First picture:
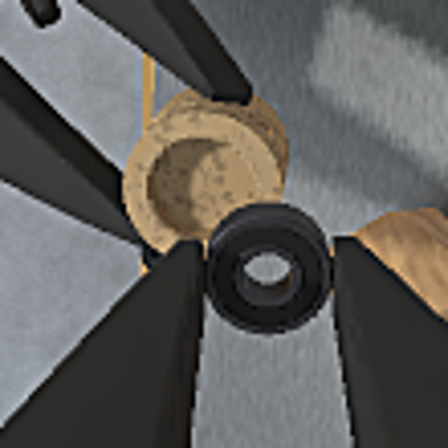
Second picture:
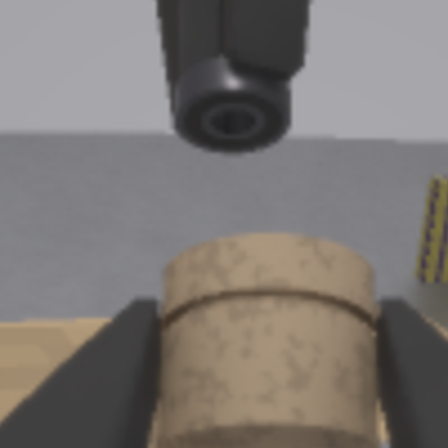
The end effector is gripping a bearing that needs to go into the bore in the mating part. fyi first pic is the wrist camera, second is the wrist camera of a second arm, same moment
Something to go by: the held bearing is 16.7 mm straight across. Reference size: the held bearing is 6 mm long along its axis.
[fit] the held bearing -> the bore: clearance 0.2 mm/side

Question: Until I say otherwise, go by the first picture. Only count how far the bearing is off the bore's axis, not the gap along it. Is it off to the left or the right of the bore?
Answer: right
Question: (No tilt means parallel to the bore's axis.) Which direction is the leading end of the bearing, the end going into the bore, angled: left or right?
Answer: left
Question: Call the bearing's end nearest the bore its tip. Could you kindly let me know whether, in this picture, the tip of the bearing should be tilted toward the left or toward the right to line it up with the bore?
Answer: The tip should be tilted toward the right.
